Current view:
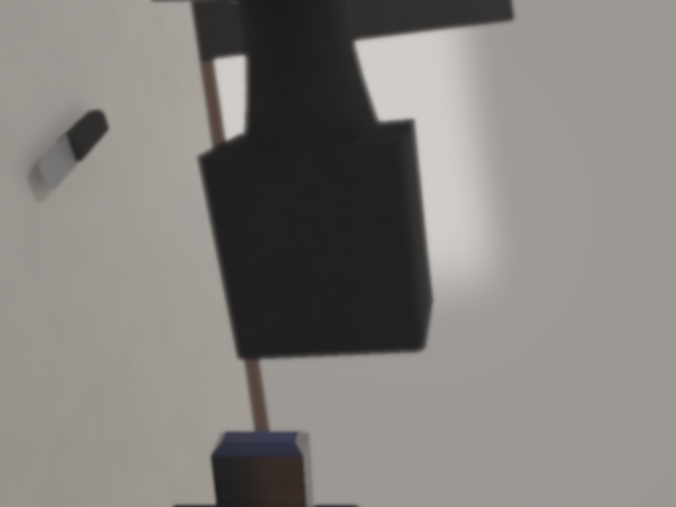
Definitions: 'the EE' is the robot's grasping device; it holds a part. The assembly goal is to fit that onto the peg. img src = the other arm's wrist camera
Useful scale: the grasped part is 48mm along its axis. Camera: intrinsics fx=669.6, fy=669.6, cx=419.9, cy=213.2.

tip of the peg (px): x=260, y=436
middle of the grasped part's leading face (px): x=341, y=328
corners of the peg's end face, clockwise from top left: x=226, y=430, x=298, y=430, x=295, y=442, x=221, y=442
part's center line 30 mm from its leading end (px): x=301, y=59
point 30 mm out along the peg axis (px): x=241, y=211
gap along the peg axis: 17.5 mm
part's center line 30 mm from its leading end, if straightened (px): x=330, y=57
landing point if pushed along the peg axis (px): x=346, y=458

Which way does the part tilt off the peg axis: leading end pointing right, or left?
right

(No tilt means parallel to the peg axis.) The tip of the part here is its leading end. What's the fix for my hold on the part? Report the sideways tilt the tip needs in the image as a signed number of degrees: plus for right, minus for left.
-5°

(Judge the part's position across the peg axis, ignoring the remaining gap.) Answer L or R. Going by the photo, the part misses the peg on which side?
R

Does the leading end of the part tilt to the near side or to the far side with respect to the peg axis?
near side

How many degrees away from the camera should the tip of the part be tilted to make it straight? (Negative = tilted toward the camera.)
2°

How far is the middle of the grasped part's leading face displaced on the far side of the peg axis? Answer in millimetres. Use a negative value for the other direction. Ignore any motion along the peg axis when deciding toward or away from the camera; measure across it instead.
-6.5

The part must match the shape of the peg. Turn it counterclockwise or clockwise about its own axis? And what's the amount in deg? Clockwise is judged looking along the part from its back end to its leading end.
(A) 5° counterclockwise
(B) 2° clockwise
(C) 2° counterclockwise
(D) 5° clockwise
A

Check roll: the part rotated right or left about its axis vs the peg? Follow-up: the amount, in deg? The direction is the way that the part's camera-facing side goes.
left, 5°

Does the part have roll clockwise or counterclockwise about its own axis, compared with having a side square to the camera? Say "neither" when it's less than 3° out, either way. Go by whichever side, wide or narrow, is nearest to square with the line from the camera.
clockwise
